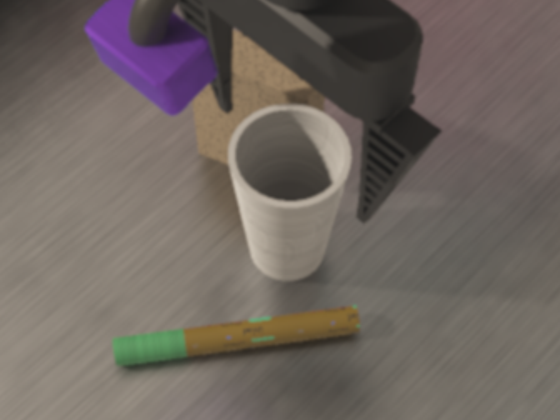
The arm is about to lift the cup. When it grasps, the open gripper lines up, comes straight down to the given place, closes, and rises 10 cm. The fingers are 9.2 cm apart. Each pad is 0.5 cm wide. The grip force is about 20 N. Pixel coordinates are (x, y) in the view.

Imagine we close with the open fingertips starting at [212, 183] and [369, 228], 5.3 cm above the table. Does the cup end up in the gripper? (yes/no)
yes
